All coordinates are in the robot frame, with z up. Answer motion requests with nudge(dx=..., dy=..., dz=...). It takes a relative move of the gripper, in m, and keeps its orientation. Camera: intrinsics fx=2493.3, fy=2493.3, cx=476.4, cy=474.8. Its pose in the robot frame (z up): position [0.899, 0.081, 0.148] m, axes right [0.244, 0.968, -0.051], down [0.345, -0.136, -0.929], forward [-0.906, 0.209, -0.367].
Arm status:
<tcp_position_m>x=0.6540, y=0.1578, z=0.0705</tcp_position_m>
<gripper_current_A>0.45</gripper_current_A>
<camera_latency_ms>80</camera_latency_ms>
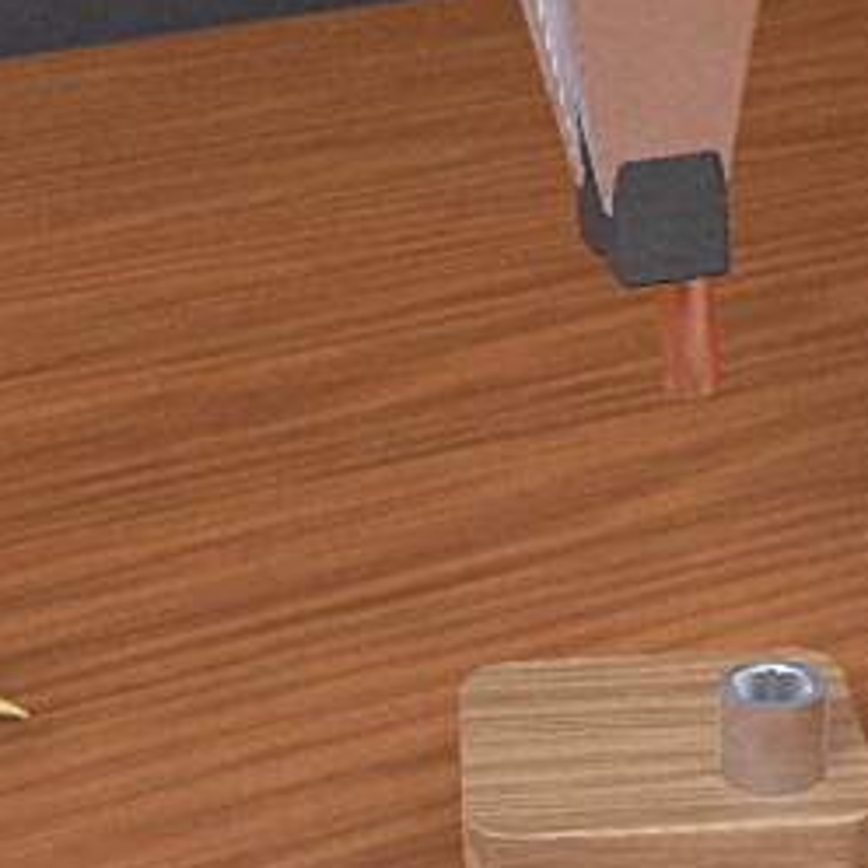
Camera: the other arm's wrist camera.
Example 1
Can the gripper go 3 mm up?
nudge(dx=0.0000, dy=0.0000, dz=0.0030)
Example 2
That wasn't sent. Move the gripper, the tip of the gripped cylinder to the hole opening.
nudge(dx=0.0069, dy=0.0062, dz=-0.0335)
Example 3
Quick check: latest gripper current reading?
0.45 A
